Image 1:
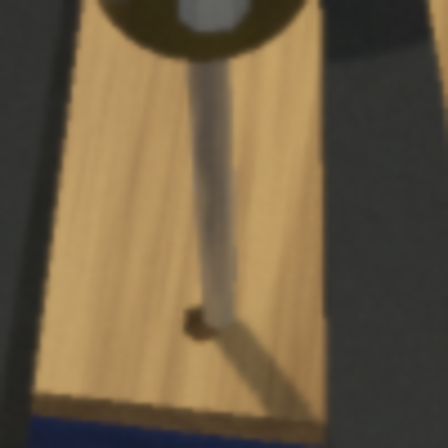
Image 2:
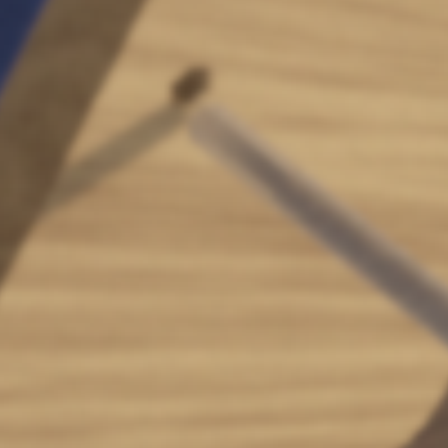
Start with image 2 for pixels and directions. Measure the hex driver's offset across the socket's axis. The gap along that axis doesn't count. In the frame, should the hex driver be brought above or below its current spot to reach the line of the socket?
Above

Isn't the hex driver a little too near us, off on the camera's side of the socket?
No

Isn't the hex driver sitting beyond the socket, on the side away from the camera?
Yes
